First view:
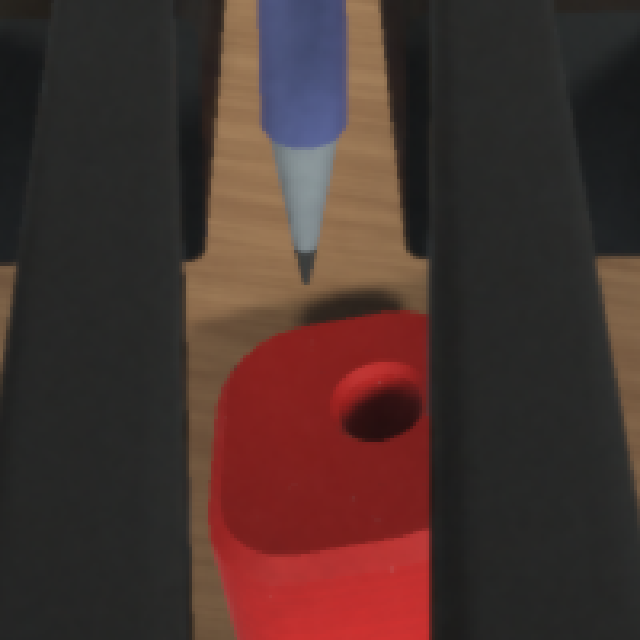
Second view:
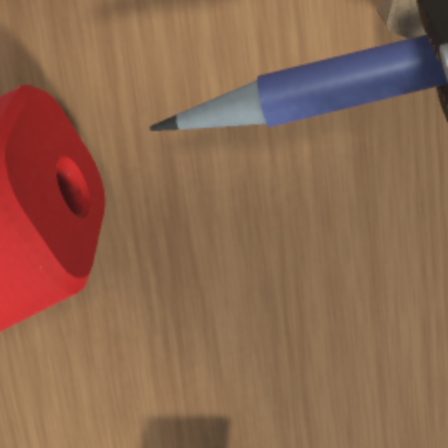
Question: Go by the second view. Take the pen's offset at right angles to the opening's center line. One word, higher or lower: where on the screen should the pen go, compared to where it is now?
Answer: lower
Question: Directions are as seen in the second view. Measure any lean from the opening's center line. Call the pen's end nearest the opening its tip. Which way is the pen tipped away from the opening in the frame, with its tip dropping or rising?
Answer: rising
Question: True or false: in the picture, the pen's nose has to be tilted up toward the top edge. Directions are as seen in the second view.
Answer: False
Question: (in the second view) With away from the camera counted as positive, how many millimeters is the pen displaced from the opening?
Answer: -4.1 mm
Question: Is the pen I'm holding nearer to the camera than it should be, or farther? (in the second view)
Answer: It's nearer than it should be.
